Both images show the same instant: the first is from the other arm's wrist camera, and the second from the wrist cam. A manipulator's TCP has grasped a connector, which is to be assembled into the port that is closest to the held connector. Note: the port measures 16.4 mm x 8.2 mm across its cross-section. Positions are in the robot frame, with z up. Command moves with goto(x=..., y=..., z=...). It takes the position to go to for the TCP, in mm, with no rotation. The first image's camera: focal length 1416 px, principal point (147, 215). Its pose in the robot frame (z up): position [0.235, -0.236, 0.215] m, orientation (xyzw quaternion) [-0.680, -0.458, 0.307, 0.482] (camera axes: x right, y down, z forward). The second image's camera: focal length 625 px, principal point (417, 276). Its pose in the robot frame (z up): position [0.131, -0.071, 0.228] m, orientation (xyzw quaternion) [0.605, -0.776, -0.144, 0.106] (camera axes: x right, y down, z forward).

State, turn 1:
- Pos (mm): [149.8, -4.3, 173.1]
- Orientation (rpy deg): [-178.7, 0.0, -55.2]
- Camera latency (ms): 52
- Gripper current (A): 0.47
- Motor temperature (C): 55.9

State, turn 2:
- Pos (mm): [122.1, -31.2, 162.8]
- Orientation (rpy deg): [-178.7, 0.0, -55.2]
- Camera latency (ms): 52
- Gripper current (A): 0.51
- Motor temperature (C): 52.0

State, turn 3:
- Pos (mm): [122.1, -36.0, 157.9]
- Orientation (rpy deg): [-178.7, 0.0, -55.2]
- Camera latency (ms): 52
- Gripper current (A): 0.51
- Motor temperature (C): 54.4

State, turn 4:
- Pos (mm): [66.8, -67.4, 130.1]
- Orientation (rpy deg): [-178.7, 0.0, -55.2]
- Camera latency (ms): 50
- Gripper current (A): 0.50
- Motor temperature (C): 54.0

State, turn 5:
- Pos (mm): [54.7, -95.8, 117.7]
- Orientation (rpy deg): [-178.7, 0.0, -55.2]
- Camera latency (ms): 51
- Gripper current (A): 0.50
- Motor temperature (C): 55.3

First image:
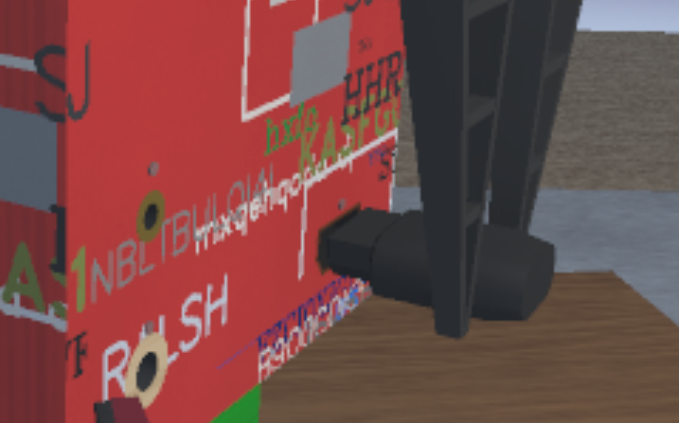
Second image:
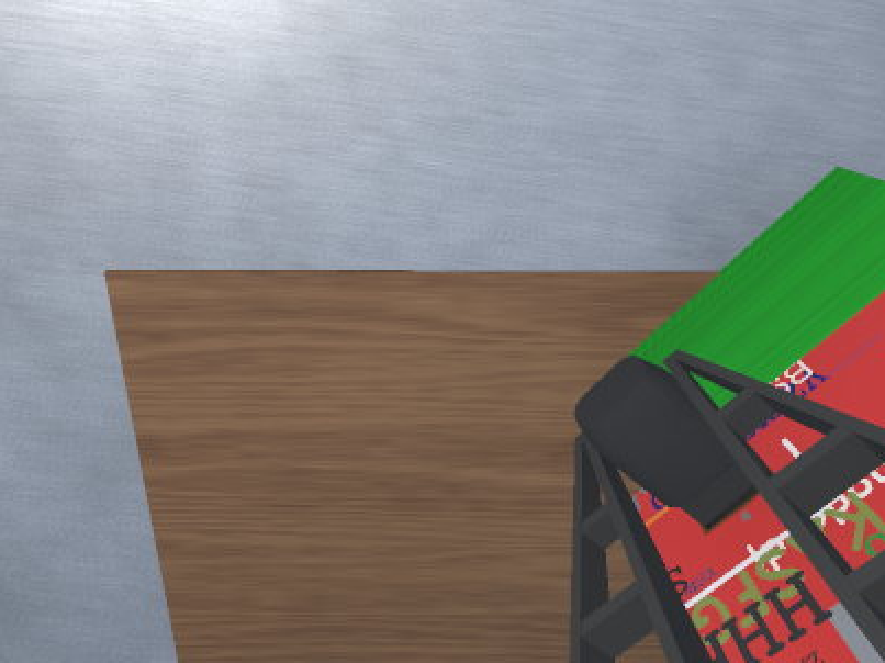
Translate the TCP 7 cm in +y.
goto(x=54.7, y=-25.8, z=117.7)
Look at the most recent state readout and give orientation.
[-178.7, 0.0, -55.2]
